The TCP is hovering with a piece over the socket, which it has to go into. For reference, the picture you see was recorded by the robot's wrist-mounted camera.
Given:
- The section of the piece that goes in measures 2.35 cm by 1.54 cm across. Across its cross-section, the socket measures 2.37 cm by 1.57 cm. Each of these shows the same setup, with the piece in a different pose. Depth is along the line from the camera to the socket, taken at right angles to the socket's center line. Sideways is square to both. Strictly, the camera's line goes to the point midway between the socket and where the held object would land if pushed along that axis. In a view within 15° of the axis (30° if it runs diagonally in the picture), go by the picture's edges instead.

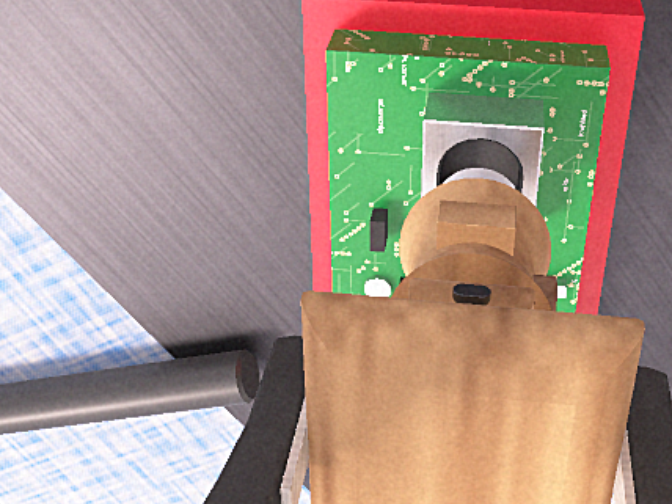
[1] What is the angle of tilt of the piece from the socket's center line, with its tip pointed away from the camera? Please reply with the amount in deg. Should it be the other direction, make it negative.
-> 0

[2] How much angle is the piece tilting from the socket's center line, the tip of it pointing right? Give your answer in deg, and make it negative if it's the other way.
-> 0

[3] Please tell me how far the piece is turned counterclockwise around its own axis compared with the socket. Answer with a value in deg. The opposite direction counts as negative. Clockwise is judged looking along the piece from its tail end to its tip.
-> 0

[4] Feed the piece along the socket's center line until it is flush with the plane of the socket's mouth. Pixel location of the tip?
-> (478, 192)

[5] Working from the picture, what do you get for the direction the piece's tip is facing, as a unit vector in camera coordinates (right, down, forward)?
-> [0.11, -0.50, 0.86]

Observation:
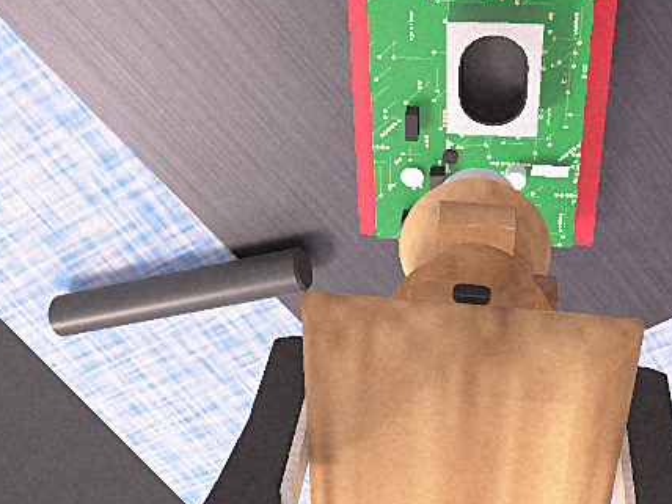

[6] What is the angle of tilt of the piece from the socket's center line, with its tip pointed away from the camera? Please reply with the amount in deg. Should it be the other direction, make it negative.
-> 0

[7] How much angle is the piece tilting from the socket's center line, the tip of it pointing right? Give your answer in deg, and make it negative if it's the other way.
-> 0

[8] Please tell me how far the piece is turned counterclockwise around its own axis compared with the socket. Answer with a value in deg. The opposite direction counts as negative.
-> -2

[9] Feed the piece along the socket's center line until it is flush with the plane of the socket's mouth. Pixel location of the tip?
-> (486, 77)

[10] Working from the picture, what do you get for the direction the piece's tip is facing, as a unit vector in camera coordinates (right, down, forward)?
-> [0.11, -0.50, 0.86]

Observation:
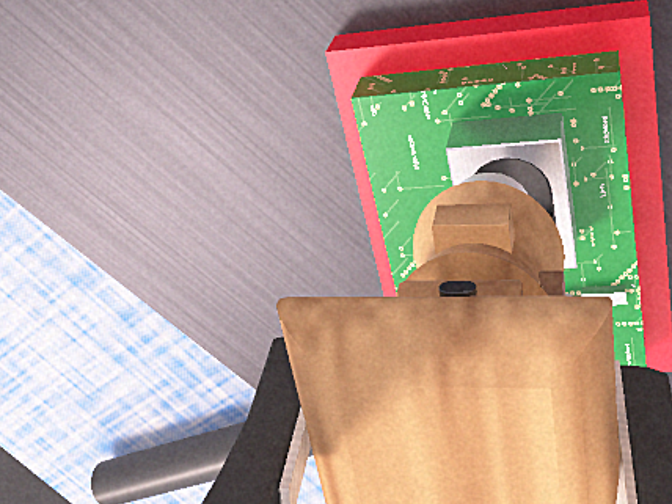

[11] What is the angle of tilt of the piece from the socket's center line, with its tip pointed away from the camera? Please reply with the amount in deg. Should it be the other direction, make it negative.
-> 0

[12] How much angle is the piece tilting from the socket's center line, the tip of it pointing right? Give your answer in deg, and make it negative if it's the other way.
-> 0

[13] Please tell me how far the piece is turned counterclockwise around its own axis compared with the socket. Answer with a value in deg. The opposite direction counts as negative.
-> -3

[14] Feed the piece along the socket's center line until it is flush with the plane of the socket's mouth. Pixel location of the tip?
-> (498, 187)

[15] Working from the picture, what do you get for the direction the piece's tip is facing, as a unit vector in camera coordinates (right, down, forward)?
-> [0.17, -0.47, 0.87]

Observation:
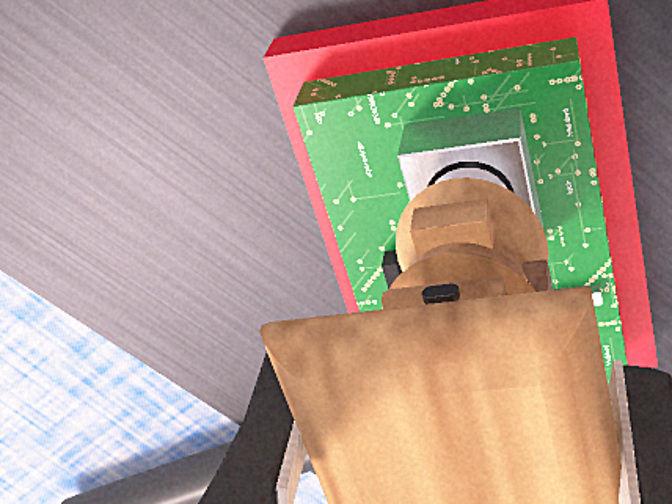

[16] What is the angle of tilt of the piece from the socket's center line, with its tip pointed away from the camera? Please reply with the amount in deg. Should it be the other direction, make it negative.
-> 0

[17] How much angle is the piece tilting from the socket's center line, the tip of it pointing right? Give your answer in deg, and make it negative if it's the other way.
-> 0

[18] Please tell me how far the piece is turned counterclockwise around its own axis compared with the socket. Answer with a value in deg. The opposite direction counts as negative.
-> 0

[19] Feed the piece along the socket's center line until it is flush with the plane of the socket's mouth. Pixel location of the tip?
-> (474, 216)

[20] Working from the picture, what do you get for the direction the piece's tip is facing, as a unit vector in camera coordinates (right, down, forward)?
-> [0.10, -0.50, 0.86]

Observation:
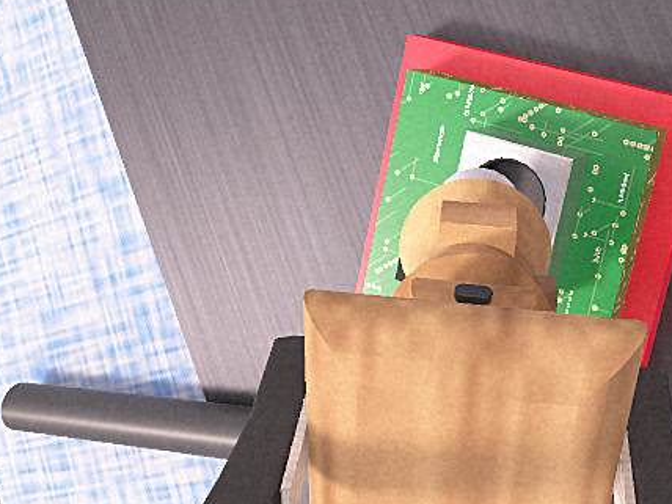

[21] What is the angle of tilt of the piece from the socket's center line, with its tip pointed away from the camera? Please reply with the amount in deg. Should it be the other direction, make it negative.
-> +6

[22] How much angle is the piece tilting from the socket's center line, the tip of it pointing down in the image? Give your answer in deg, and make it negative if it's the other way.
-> -31

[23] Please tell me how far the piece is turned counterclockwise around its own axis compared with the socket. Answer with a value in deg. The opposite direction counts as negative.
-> +4

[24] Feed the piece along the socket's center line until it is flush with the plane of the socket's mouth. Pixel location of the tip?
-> (496, 210)

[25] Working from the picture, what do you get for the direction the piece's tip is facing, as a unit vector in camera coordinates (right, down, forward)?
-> [0.11, -0.50, 0.86]

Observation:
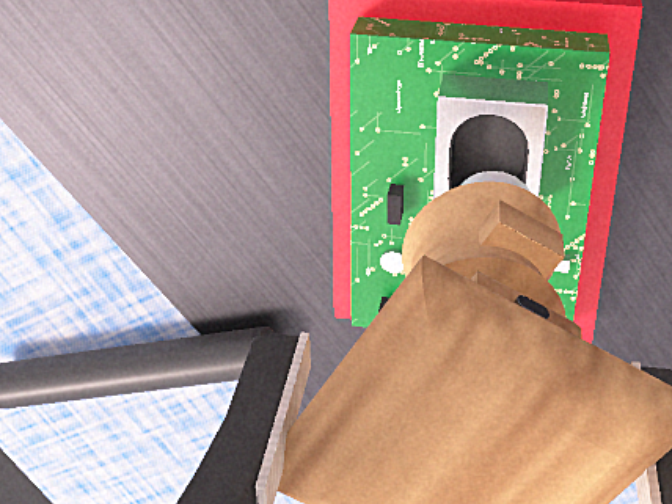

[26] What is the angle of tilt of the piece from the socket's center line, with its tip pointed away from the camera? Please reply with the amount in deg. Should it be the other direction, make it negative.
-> -2

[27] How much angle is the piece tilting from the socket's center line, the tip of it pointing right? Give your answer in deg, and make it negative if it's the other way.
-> -2

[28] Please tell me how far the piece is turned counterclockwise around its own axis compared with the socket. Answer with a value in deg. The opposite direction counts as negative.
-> -29

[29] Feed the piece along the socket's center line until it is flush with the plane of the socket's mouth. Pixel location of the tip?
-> (489, 153)

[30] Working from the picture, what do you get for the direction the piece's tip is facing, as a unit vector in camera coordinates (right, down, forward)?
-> [0.11, -0.50, 0.86]

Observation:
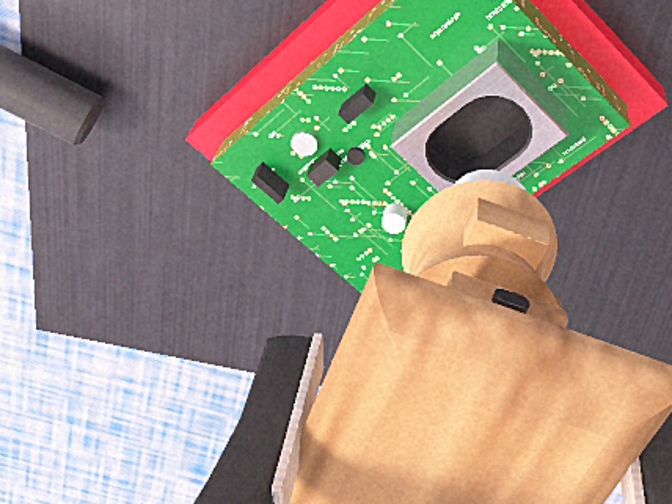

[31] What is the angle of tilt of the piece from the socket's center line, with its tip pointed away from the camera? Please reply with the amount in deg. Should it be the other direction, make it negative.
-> 0

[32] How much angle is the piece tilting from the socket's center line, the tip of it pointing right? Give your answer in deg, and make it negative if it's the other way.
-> 0

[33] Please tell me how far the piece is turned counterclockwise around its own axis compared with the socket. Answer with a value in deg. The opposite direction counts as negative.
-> +26

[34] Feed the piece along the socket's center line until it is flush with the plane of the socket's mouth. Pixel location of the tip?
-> (485, 146)

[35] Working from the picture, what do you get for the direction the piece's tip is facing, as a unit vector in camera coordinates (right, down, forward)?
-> [0.11, -0.50, 0.86]

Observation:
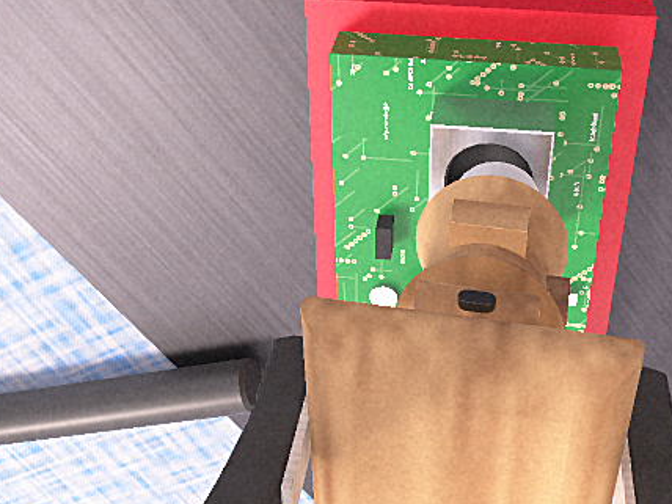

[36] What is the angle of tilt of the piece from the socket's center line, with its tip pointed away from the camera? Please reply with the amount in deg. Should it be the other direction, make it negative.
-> -3

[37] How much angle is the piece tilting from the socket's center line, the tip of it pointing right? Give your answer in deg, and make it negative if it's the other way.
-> +4

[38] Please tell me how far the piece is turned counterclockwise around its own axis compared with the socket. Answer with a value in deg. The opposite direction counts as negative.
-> 0

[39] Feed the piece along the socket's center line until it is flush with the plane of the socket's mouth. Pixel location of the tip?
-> (497, 197)

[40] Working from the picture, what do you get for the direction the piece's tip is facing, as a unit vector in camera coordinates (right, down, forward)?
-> [0.17, -0.54, 0.82]
